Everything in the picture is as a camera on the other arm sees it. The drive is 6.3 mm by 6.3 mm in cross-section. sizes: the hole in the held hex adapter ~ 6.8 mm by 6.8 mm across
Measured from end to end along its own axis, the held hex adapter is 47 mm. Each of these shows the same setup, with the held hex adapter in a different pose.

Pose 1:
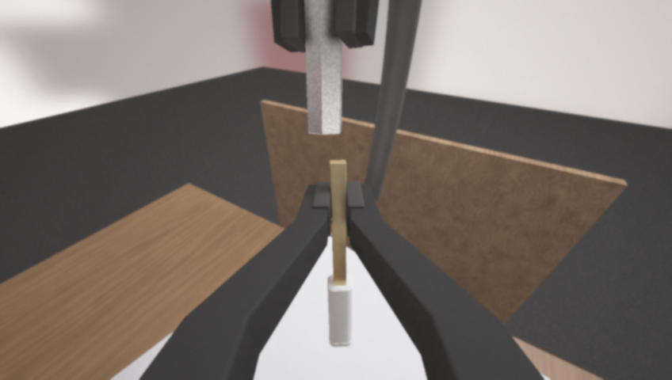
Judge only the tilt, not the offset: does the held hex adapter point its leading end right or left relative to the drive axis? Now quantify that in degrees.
1 deg left
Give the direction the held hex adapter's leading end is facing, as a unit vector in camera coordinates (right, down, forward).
[0.00, 0.94, 0.34]

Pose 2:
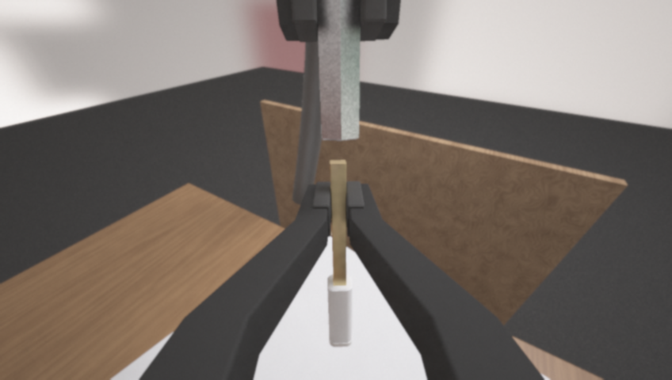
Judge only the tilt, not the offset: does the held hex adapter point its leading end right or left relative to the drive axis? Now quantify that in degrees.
0 deg
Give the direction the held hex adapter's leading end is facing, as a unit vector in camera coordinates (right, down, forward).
[0.02, 0.94, 0.35]

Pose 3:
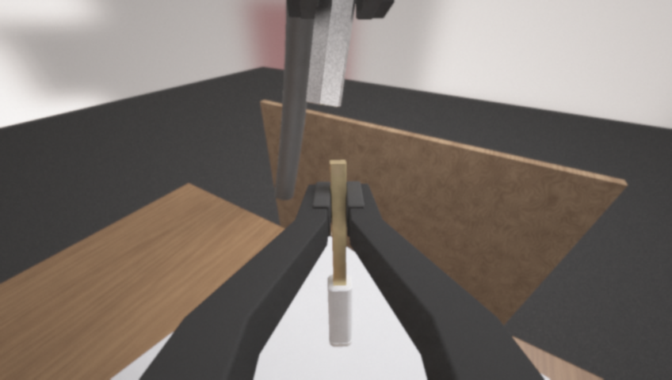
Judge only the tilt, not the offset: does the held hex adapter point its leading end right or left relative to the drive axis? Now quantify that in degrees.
10 deg left
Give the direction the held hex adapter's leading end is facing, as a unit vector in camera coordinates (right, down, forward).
[-0.15, 0.93, 0.34]

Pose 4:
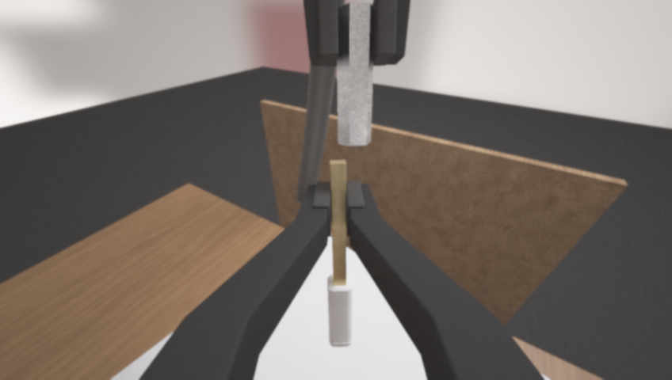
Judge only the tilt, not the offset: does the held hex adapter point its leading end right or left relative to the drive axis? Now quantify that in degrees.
0 deg
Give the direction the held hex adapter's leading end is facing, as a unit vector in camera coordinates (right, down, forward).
[0.02, 0.94, 0.35]

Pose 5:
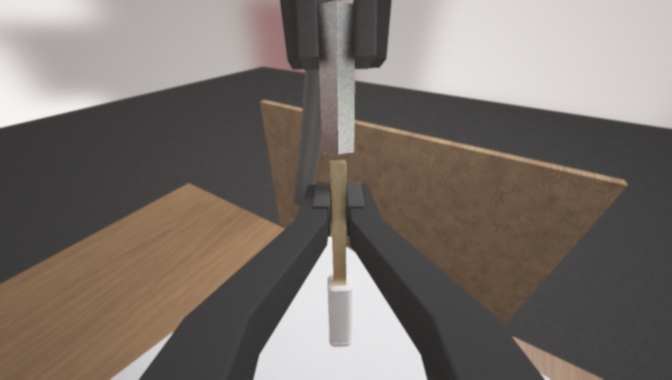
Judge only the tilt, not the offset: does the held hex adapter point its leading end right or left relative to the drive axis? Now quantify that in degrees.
0 deg
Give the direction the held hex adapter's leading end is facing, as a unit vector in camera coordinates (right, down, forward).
[0.02, 0.94, 0.35]

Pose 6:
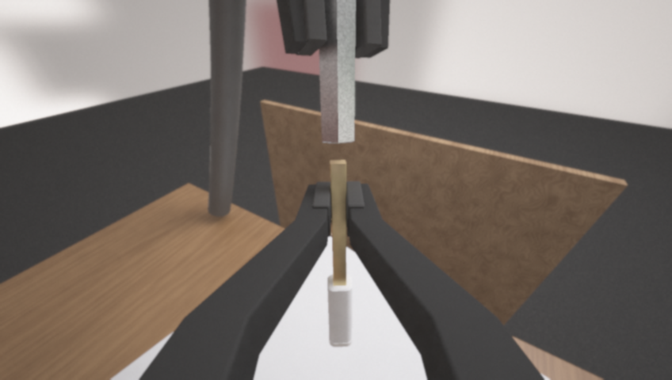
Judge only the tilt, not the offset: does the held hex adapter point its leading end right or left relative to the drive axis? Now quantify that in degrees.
0 deg
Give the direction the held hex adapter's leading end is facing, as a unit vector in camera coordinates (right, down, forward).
[0.02, 0.93, 0.35]

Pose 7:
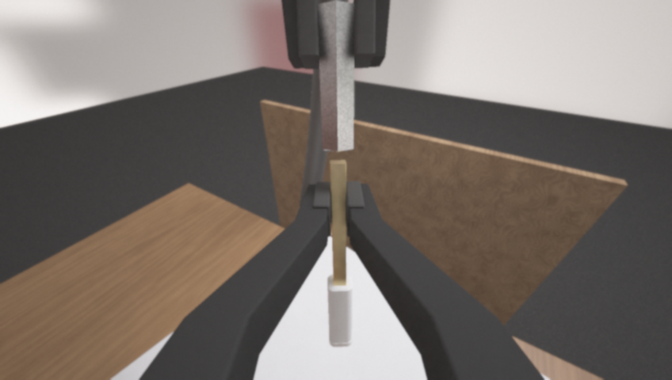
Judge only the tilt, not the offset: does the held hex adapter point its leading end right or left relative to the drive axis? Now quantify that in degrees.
0 deg
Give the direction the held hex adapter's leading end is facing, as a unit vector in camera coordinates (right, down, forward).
[0.02, 0.92, 0.38]

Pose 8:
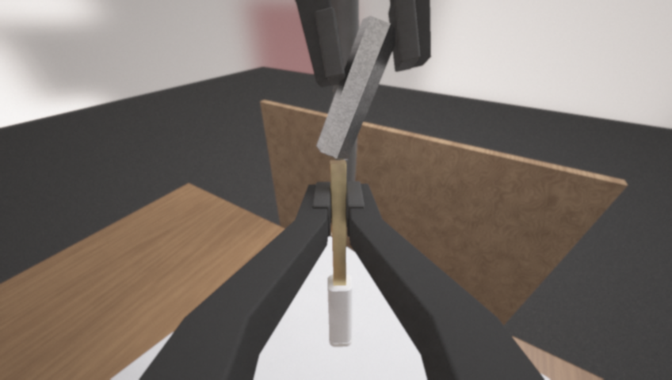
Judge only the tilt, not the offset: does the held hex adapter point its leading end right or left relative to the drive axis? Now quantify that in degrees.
22 deg left
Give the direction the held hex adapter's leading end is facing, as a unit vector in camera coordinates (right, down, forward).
[-0.36, 0.87, 0.33]
